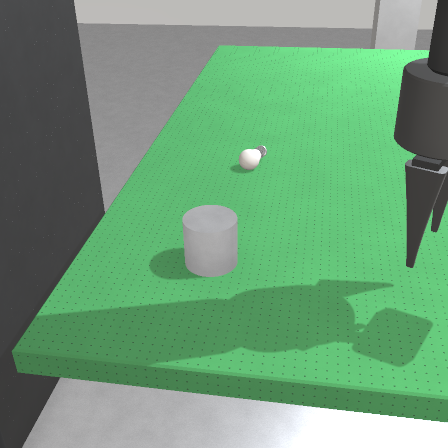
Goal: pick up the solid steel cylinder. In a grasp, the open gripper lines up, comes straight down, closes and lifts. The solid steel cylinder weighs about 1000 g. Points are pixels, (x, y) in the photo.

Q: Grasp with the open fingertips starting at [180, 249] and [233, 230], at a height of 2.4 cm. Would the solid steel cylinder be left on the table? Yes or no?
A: No
